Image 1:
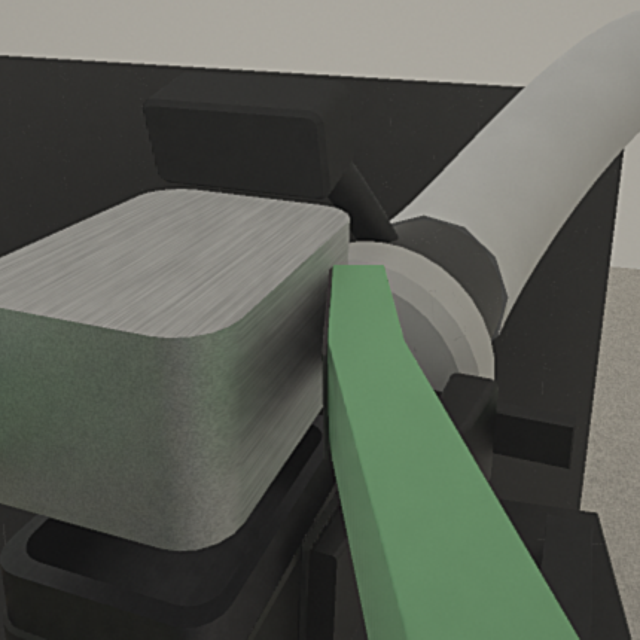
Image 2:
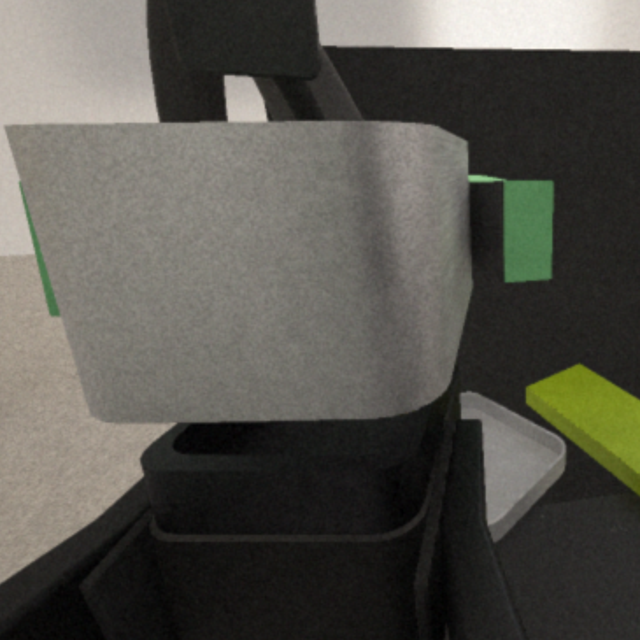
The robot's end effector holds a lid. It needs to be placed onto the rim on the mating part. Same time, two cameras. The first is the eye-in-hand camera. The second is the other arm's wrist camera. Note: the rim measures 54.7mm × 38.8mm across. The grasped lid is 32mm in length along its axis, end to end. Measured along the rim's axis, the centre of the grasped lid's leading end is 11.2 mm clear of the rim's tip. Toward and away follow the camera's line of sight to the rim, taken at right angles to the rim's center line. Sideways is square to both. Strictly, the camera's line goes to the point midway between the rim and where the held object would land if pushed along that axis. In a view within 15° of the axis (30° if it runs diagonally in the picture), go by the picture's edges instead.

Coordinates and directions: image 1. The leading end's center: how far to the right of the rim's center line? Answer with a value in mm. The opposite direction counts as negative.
-0.1
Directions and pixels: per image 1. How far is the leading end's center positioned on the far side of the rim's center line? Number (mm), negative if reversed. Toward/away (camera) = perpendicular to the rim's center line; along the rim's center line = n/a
+4.0
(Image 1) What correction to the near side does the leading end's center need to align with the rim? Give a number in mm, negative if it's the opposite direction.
+4.0
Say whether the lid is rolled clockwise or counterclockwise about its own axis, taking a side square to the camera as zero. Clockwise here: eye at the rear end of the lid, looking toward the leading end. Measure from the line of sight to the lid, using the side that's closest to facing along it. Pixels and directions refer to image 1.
Clockwise
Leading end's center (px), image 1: [185, 413]
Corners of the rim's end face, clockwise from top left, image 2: [116, 471], [304, 323], [458, 323], [411, 471]
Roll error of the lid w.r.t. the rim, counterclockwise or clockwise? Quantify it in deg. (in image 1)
Counterclockwise, 1°
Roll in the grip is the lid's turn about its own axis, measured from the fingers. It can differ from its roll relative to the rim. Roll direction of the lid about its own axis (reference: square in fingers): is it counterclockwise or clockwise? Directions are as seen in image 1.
Clockwise
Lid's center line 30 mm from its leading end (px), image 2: [319, 149]
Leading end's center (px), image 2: [341, 325]
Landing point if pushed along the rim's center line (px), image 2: [347, 382]
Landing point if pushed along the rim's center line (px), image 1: [189, 468]
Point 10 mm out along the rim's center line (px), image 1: [187, 432]
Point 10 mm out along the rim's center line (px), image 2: [335, 324]
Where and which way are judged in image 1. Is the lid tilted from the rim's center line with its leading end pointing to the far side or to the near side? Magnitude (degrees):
0°
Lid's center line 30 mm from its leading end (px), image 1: [179, 254]
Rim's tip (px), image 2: [341, 373]
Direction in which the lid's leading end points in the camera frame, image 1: [-0.03, 0.96, 0.28]
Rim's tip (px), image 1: [190, 482]
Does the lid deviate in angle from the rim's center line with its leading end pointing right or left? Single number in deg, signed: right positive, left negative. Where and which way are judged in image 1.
-1
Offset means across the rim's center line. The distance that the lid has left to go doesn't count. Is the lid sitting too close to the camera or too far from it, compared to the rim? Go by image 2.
Too close
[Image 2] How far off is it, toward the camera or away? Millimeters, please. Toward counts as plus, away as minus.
+3.9 mm
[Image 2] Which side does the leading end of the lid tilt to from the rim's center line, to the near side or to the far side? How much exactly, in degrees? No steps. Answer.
0°
